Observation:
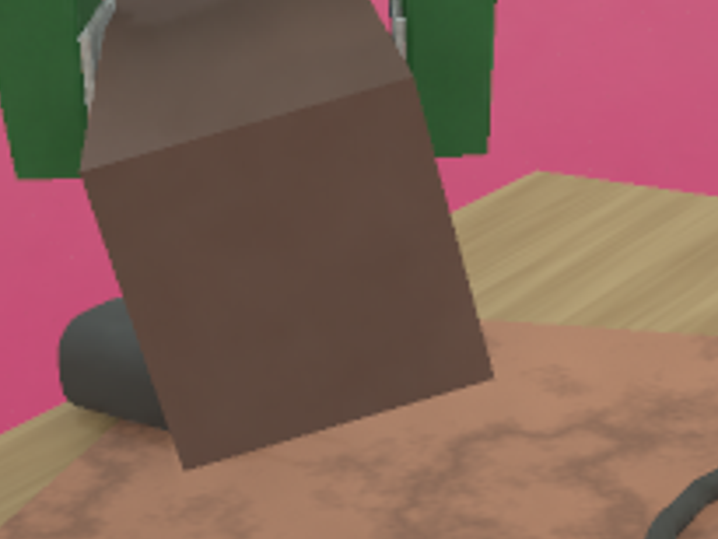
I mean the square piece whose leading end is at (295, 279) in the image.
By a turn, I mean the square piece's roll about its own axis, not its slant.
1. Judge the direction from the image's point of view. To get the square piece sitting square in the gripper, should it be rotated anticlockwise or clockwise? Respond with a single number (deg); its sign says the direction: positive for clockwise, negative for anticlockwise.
12
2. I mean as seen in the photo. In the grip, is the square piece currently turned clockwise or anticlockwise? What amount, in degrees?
anticlockwise, 12°
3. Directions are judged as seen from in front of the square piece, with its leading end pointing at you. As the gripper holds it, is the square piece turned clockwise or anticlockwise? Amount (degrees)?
anticlockwise, 12°
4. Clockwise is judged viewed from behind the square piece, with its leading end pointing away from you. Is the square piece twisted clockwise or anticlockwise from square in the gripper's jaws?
clockwise
